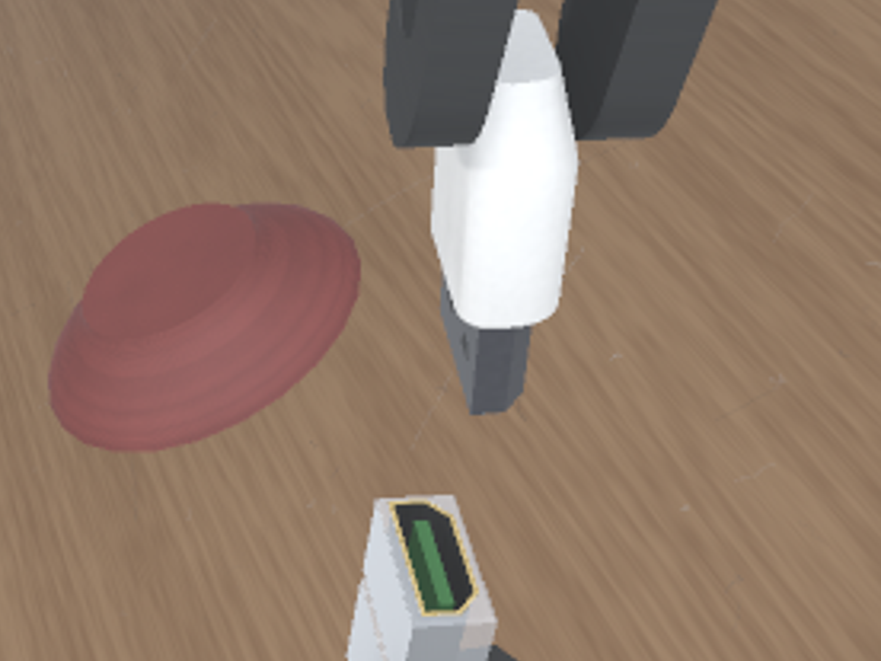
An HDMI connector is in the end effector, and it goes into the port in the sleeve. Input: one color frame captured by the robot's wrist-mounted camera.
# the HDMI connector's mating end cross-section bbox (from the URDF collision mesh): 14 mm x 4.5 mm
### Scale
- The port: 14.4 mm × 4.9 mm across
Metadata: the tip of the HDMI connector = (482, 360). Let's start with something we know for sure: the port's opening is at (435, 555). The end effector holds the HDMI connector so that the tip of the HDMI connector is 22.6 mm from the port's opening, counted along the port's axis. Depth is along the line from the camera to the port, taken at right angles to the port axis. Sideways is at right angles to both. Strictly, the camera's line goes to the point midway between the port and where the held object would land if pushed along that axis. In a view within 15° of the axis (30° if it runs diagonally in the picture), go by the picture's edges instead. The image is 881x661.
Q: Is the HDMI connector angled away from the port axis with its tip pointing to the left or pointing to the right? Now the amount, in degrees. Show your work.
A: Tip at (482, 360)
20 mm back along its center line: (504, 143)
If it were straight, that would be at (534, 140)
The difference has a component of 28.2 px to the left
At about 14.22 px/mm, that's 28.2 / 14.22 = 2.0 mm
Its tail end leans asin(2.0 / 20) = 6° that way, so its tip points to the right
=> 6° right
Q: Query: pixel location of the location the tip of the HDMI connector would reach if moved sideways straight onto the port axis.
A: (480, 361)
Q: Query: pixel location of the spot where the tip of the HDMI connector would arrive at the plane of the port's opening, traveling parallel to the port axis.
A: (436, 554)
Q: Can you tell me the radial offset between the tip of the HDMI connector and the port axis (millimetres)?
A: 0.2
